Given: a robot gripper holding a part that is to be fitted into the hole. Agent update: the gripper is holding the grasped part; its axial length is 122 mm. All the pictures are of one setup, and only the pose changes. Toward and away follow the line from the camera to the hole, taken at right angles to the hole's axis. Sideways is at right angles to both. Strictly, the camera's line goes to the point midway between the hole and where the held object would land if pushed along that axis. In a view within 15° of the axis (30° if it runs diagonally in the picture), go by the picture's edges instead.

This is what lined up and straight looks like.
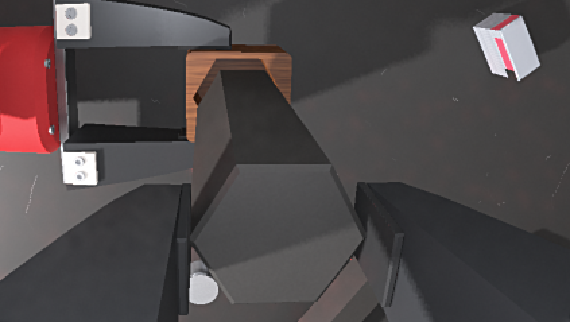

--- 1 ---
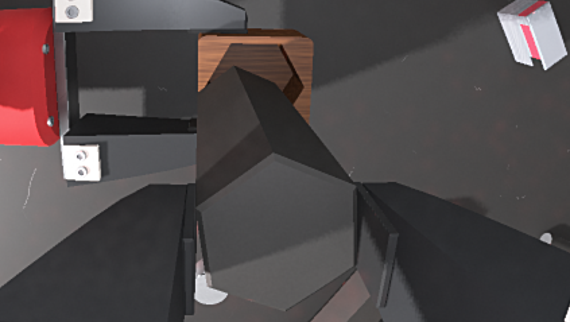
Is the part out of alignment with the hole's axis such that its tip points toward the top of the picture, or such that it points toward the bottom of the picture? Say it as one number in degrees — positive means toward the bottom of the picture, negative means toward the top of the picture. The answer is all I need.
2
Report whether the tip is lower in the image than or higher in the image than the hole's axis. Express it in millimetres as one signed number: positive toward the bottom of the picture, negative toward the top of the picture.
10
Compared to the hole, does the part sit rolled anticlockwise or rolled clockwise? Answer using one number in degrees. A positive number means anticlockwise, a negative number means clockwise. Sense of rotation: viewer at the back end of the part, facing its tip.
-23

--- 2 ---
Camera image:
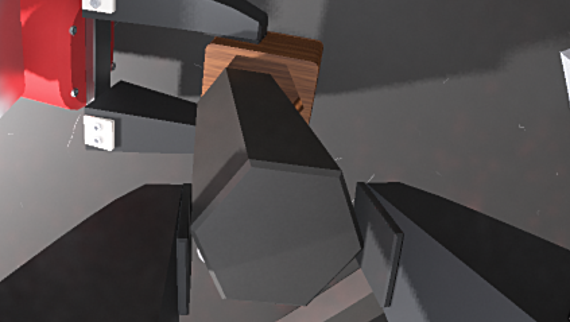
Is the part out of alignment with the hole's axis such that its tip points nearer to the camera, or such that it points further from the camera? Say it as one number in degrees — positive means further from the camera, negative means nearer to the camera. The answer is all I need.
17
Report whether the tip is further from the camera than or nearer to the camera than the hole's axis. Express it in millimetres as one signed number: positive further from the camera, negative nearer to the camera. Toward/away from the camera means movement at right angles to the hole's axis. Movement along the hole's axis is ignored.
4
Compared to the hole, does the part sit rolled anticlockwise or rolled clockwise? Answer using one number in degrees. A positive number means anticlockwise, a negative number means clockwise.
-2

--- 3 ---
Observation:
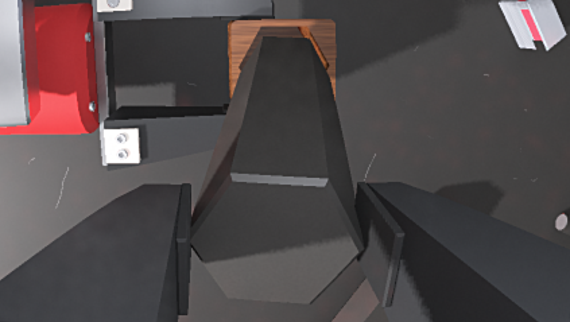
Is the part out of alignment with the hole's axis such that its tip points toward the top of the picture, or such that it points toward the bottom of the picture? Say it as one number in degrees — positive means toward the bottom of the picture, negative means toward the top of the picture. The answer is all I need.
-11
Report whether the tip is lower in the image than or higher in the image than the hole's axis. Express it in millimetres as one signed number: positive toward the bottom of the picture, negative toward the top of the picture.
1
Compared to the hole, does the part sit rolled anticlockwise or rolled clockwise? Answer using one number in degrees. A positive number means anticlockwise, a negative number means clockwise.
-2

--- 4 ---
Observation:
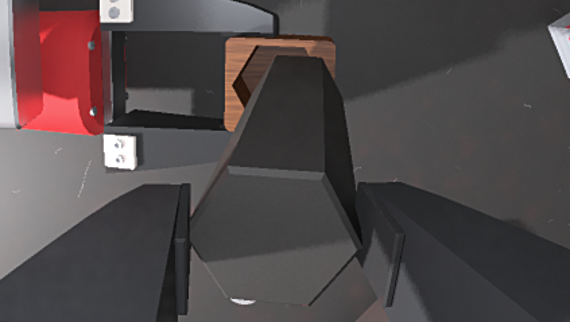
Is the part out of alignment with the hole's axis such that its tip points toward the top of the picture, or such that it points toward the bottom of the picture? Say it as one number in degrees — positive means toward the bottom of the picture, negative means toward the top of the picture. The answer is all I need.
-4
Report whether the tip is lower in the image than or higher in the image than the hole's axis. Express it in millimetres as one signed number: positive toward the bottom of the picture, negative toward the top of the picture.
0
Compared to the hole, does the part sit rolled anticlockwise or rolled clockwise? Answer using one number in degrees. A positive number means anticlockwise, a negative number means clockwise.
0

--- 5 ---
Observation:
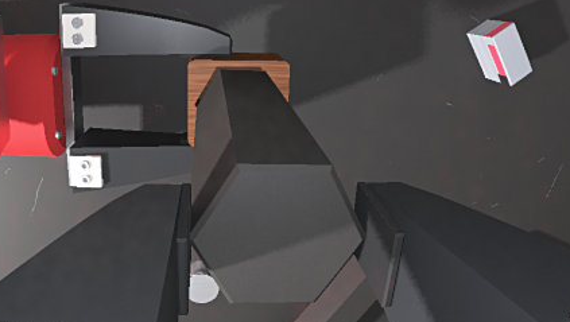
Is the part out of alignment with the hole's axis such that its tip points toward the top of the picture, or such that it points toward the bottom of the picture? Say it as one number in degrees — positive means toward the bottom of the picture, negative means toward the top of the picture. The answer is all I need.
0
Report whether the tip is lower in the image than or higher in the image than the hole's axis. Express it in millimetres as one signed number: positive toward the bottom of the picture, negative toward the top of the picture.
-5
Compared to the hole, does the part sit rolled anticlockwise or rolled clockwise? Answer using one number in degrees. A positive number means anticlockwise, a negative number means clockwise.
-1

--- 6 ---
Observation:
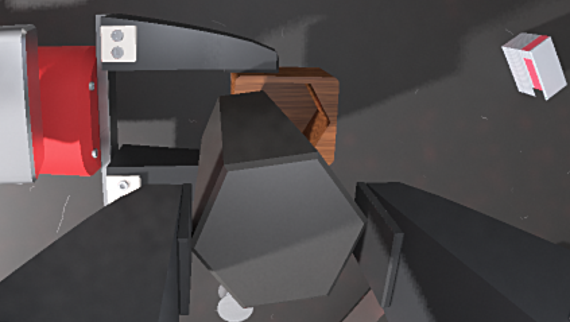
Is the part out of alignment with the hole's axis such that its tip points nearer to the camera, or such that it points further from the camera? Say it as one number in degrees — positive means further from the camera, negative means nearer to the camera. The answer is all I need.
5
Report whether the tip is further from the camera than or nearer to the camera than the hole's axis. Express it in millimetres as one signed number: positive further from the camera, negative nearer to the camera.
-10
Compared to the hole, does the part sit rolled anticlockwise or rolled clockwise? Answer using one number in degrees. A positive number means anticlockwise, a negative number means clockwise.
8

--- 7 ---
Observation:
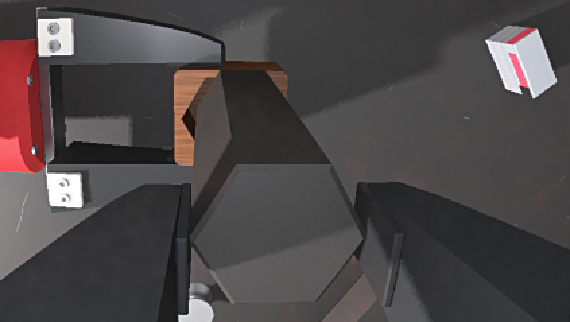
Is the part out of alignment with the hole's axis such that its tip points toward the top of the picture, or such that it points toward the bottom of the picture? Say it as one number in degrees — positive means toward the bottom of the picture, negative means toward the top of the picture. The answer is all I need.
-1
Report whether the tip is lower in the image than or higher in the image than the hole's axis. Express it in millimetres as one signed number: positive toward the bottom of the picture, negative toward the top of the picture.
-6
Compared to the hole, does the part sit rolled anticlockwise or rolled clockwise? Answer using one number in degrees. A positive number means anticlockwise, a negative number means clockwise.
0
